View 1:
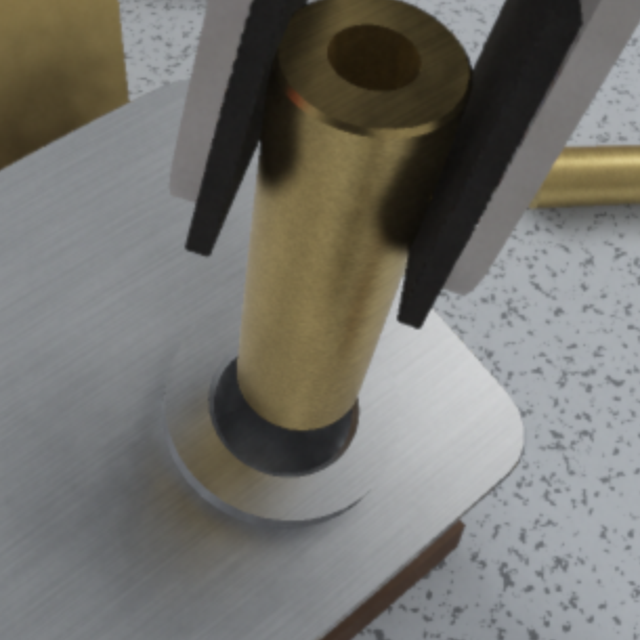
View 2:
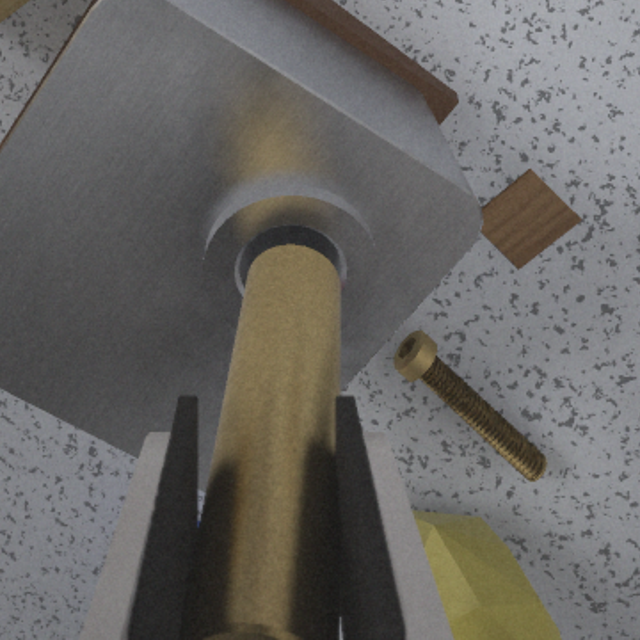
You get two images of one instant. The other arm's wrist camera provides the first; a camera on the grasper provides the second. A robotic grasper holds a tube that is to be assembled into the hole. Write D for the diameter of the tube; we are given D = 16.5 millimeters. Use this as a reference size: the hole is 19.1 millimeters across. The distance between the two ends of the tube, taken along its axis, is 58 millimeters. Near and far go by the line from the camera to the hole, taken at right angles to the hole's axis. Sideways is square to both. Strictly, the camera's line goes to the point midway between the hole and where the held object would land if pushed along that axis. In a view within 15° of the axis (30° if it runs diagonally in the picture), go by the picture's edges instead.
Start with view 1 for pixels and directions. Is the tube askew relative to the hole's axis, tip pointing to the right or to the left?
Right

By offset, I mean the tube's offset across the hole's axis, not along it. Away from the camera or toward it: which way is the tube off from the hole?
away

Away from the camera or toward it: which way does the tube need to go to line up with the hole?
toward
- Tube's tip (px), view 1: (299, 371)
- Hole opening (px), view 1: (284, 404)
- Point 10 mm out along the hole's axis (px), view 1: (299, 373)
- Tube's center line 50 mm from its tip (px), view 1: (359, 117)
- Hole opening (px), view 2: (290, 272)
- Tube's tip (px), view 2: (293, 284)
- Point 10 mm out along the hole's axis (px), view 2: (292, 311)
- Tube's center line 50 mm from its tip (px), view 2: (262, 601)
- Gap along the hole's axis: 6.1 mm
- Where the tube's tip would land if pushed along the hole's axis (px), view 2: (292, 262)
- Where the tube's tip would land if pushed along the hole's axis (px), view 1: (290, 390)
